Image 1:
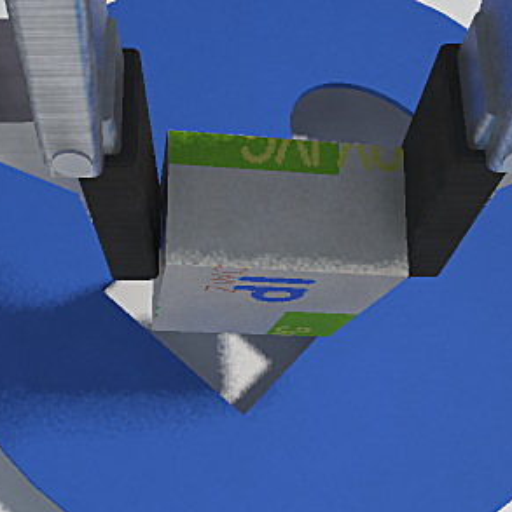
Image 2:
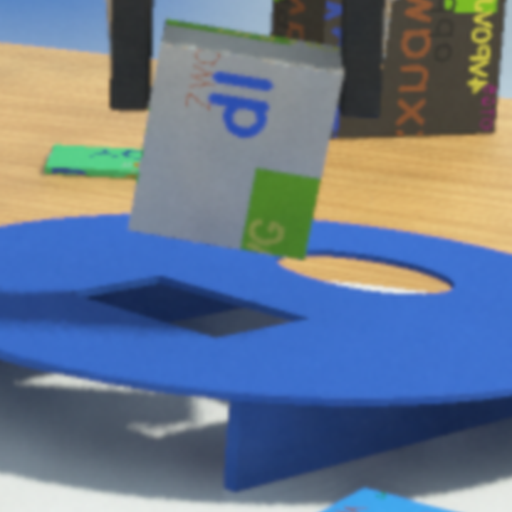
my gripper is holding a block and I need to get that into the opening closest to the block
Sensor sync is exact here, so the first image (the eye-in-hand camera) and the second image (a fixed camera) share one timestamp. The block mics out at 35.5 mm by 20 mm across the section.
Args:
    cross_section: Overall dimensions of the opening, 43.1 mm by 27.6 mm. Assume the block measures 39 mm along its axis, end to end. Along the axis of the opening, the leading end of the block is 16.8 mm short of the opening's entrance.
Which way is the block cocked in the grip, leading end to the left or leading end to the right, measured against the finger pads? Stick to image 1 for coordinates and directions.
Left

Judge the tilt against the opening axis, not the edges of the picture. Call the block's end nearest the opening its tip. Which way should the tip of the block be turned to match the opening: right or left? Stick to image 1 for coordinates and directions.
Right

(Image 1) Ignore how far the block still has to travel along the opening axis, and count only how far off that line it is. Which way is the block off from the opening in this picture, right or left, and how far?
Right, 6 mm

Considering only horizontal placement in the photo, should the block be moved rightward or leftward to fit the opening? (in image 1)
It should be moved leftward.

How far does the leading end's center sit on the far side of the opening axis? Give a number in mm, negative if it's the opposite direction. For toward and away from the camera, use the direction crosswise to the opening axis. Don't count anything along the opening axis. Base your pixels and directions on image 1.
-1

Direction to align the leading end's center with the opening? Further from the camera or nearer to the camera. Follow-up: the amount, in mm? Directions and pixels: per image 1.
Further, 1 mm

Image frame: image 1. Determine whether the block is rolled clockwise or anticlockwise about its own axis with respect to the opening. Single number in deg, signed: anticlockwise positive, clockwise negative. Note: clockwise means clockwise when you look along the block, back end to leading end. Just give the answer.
43

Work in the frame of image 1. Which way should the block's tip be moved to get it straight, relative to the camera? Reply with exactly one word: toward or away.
toward
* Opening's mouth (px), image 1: (213, 308)
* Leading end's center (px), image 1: (241, 285)
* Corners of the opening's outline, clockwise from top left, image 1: (101, 289), (185, 209), (326, 327), (243, 415)
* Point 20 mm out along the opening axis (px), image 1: (214, 269)
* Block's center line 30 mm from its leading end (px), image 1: (275, 228)
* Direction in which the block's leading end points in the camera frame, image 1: [-0.13, 0.11, 0.98]
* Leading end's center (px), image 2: (217, 229)
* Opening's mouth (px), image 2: (186, 305)
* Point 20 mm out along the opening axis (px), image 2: (191, 210)
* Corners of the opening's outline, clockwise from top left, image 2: (66, 292), (160, 275), (310, 318), (215, 338)
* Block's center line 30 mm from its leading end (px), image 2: (243, 90)
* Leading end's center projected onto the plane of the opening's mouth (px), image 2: (212, 309)
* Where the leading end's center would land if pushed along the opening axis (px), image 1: (237, 316)
